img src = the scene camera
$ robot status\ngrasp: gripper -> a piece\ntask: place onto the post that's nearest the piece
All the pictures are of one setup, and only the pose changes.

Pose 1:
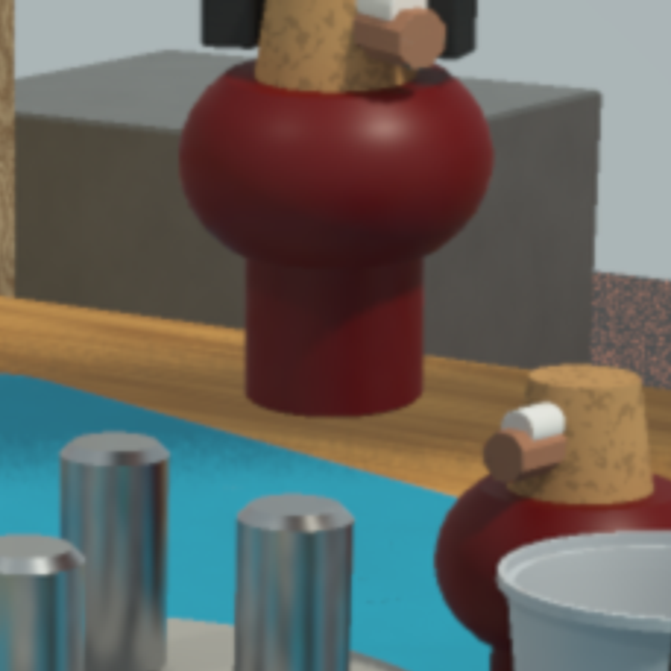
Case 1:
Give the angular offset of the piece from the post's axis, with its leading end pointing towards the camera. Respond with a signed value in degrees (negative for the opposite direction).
-4

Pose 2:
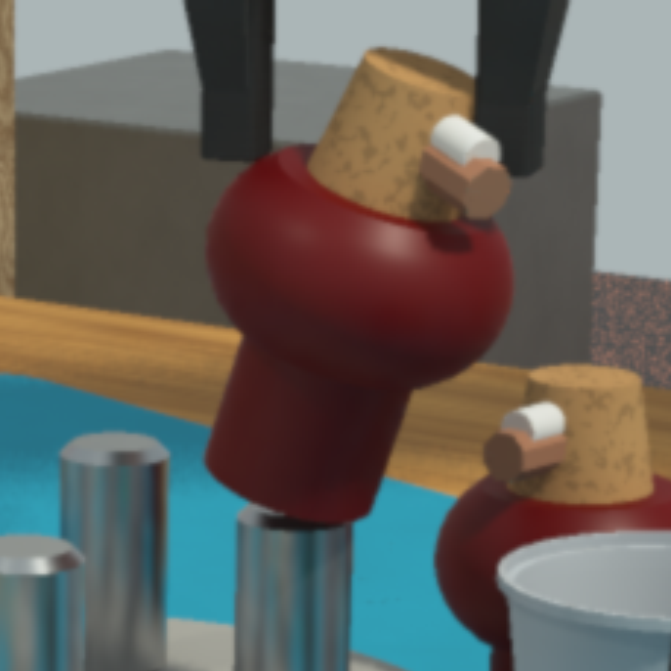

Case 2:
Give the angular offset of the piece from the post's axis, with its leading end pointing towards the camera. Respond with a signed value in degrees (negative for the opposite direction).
-8

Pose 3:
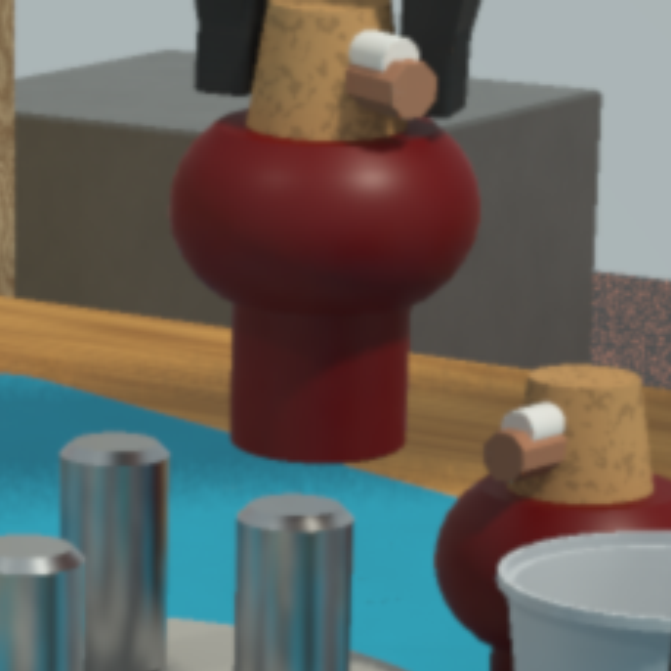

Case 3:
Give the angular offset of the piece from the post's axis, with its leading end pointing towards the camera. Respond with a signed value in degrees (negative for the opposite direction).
-3
